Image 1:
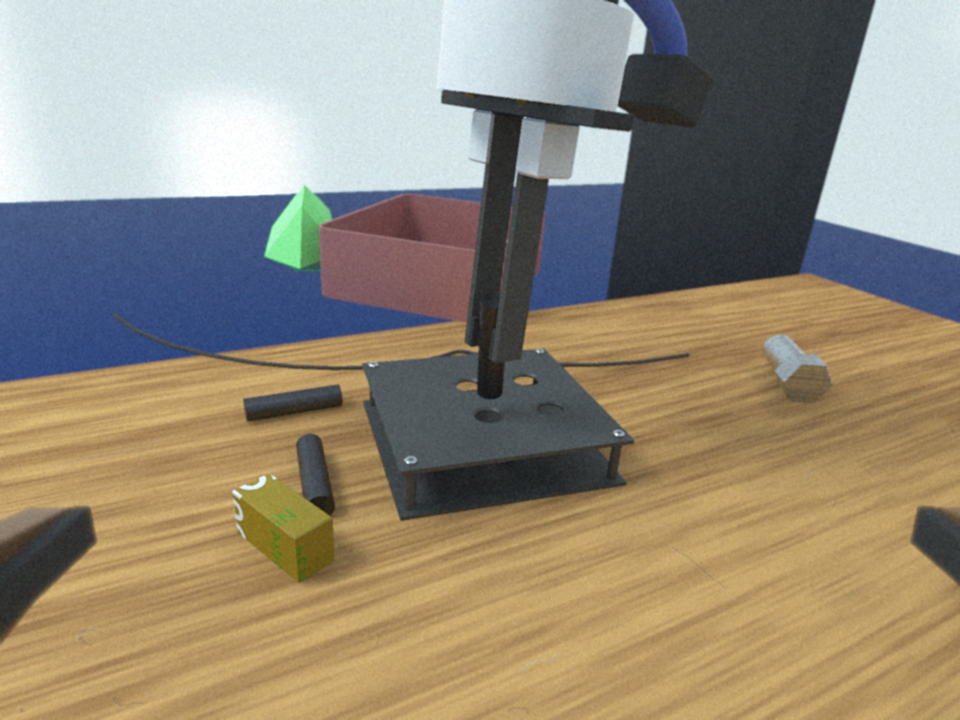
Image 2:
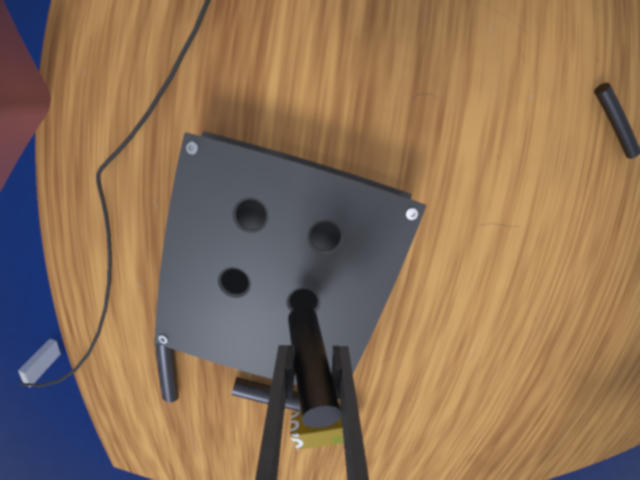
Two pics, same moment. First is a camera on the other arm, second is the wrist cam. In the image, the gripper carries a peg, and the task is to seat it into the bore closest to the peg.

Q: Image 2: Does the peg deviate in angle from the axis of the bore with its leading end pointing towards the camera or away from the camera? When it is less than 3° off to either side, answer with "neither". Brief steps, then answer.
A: Leading end at (302, 318)
50 mm back along its center line: (321, 413)
If it were straight, that would be at (297, 402)
The difference has a component of 12.7 px away from the camera
At about 2.07 px/mm, that's 12.7 / 2.07 = 6.1 mm
Its back end leans asin(6.1 / 50) = 7° that way, so its leading end points towards the camera
Final answer: Towards
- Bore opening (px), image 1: (488, 414)
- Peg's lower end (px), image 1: (489, 391)
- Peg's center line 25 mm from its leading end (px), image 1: (492, 349)
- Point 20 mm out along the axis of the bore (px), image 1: (491, 378)
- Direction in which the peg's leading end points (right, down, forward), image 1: [-0.04, 0.80, 0.59]
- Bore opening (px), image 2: (303, 302)
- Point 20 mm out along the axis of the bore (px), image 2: (301, 326)
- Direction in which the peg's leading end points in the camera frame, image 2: [-0.16, -0.44, 0.88]
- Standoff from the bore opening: 13.1 mm
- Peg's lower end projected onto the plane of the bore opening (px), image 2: (303, 303)
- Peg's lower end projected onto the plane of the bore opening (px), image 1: (488, 414)
